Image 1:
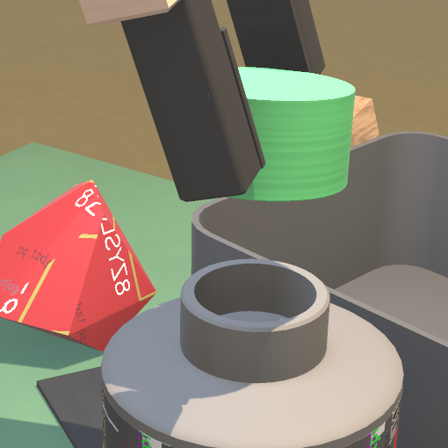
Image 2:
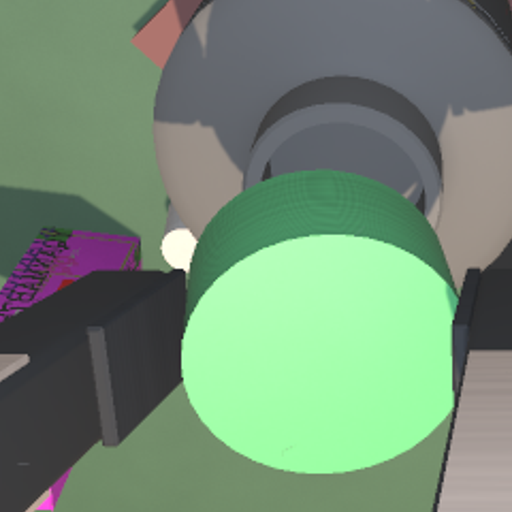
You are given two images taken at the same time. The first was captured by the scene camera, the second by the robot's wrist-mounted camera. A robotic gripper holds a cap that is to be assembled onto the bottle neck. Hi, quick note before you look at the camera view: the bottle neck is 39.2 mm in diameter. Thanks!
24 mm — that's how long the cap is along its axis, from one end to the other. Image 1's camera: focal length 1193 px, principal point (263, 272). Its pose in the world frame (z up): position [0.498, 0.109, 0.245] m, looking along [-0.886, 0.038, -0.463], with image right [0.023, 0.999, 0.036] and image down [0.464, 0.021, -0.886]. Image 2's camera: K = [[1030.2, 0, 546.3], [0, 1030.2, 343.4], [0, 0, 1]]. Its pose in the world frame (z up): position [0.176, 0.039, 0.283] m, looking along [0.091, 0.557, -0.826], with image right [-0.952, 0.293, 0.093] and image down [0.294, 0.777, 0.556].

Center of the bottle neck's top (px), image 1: (255, 291)
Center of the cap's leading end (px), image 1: (259, 177)
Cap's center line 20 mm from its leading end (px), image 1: (264, 97)
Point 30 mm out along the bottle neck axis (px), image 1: (259, 186)
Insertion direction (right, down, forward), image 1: [-0.04, 0.89, 0.46]
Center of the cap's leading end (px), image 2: (321, 287)
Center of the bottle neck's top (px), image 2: (343, 199)
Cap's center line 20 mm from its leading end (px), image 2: (329, 349)
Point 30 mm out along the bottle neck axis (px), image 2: (331, 276)
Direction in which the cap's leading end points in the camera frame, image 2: [-0.24, -0.53, 0.81]
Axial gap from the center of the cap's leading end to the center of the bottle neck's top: 33.0 mm
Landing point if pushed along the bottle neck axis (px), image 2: (336, 201)
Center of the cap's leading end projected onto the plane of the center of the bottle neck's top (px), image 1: (255, 294)
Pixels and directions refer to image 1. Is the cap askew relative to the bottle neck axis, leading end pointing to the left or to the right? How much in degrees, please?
Left, 1°
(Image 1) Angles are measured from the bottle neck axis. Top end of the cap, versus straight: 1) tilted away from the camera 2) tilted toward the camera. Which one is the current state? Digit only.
1
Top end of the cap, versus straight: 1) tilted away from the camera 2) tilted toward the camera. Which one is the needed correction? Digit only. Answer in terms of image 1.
2
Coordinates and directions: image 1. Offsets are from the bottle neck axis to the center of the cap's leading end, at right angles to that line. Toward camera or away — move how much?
1.5 mm away from the camera.
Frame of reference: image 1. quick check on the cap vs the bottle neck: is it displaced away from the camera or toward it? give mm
toward the camera, 1.5 mm
